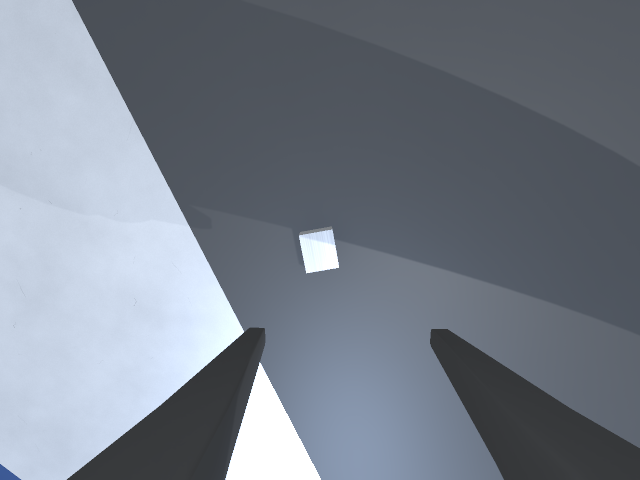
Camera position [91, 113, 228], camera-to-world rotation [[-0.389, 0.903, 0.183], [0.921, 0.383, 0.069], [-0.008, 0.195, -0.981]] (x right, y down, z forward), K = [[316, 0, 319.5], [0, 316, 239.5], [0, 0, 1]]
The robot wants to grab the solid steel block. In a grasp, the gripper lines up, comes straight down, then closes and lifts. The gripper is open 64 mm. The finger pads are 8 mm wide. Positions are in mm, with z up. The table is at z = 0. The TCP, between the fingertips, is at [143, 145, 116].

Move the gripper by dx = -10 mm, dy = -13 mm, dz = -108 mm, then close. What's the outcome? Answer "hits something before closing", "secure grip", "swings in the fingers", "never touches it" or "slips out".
secure grip

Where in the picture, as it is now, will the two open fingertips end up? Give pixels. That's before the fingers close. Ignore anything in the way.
[279, 242] and [369, 243]

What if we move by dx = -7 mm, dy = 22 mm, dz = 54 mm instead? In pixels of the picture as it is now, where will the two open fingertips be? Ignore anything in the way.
[325, 464] and [617, 467]

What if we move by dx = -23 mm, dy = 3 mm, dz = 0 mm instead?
[293, 285] and [464, 286]

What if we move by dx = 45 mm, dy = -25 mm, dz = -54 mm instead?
[212, 339] and [323, 340]

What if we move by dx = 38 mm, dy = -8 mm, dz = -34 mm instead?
[236, 359] and [361, 360]

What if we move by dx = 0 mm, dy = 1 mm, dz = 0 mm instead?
[267, 336] and [432, 337]

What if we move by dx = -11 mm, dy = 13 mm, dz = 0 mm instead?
[306, 322] and [473, 323]

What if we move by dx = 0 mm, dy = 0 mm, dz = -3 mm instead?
[266, 331] and [427, 332]

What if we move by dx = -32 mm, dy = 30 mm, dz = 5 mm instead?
[371, 298] and [550, 299]
